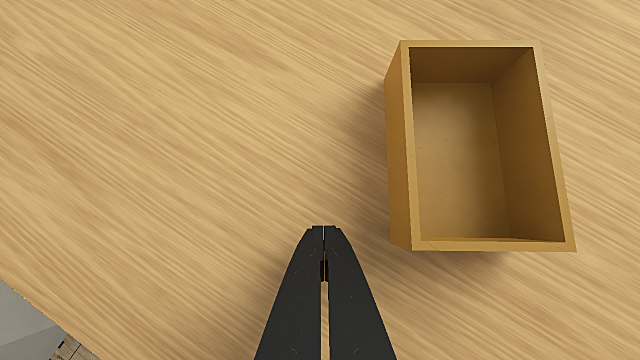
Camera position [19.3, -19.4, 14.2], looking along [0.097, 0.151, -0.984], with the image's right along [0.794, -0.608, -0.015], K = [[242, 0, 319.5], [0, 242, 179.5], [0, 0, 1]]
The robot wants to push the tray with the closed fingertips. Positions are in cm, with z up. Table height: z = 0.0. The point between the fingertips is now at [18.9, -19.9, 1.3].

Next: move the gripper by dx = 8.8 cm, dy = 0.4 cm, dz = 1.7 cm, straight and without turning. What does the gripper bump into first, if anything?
The tray

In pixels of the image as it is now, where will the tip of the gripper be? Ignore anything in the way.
[461, 118]
